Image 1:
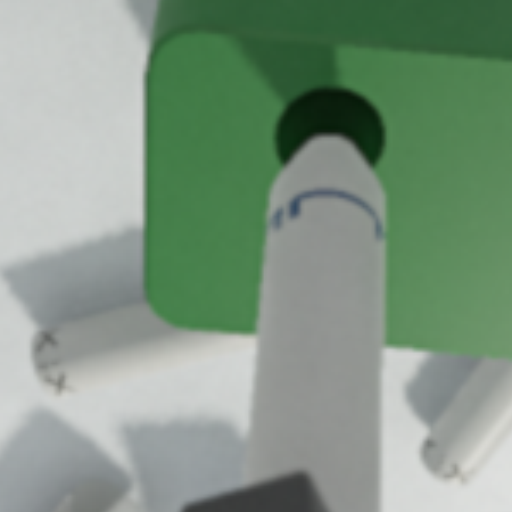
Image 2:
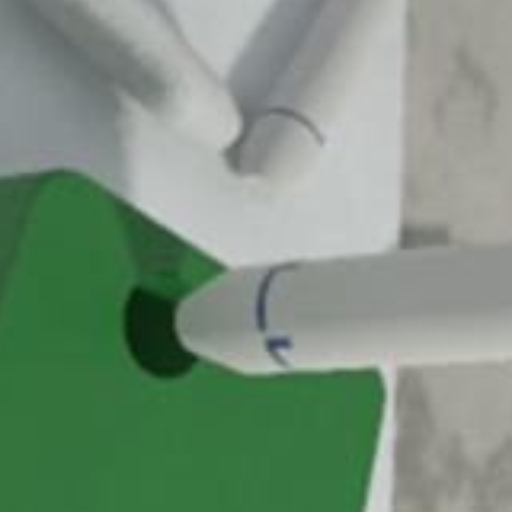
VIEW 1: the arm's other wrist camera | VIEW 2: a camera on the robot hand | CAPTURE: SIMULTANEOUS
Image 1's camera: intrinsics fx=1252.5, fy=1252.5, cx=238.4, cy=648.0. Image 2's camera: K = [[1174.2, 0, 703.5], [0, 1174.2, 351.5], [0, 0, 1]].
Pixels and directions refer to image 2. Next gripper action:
It's lined up and straight, so slide it straight in.
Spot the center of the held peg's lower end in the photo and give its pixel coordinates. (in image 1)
(328, 164)
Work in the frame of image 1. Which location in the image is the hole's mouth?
(329, 139)
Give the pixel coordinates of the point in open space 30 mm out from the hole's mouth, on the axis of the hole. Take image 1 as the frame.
(324, 308)
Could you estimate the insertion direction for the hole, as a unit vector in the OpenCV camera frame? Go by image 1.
[0.06, -0.81, 0.59]
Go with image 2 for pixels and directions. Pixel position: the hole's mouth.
(165, 325)
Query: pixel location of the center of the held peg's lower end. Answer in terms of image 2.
(198, 323)
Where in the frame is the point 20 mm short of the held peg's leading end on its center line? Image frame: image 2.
(339, 312)
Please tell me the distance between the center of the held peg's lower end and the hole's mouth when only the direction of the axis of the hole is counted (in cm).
0.49
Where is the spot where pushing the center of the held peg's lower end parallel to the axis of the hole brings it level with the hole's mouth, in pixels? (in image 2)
(165, 325)
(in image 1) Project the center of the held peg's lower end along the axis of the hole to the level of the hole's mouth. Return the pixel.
(329, 139)
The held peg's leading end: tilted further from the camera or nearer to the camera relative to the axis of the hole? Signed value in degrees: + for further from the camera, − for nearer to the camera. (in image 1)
0
